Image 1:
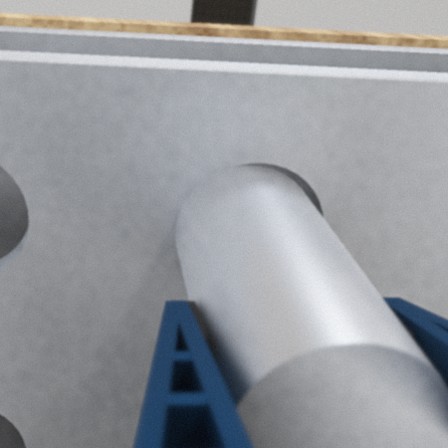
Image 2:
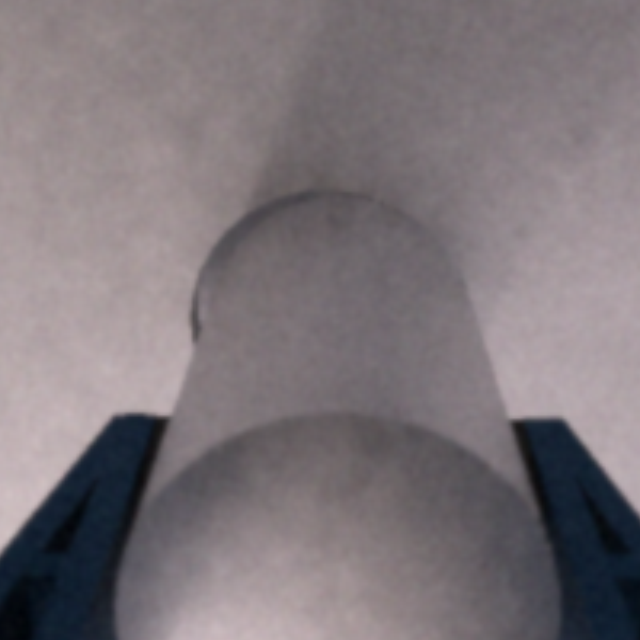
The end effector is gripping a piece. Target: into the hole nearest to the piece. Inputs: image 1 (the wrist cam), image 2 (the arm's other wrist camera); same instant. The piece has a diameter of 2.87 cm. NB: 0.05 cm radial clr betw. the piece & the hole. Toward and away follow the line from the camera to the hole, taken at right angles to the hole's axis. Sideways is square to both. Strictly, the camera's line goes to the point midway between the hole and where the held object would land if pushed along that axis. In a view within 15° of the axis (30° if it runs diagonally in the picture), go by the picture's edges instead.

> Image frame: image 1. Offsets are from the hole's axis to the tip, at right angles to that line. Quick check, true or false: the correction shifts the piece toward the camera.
False
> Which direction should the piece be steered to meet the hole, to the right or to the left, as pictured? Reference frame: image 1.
It should be steered to the right.
